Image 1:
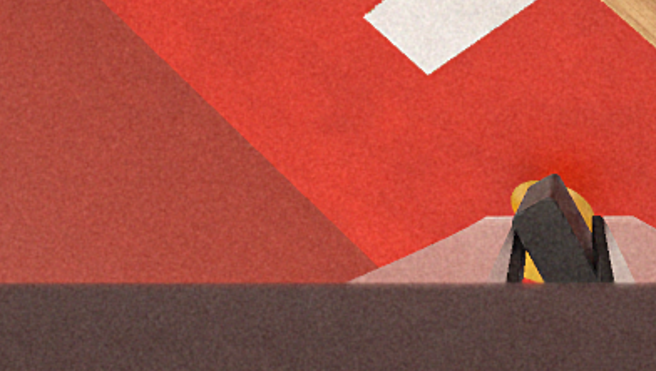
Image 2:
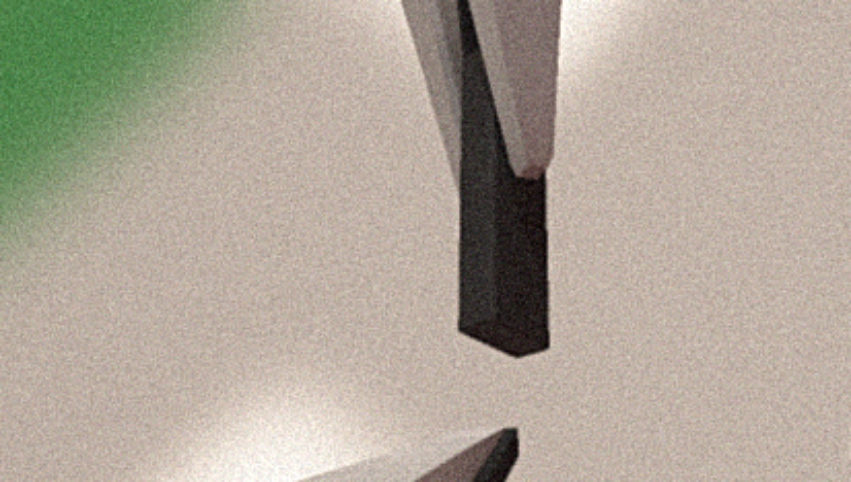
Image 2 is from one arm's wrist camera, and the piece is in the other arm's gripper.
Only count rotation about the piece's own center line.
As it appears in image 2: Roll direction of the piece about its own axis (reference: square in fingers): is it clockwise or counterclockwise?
clockwise
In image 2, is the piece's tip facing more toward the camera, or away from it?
toward
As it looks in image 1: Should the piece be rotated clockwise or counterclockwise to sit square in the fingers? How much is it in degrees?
clockwise, 29°
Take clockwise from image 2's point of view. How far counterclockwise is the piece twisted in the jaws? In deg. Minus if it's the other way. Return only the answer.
-29
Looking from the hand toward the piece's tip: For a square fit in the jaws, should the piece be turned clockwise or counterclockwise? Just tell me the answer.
clockwise
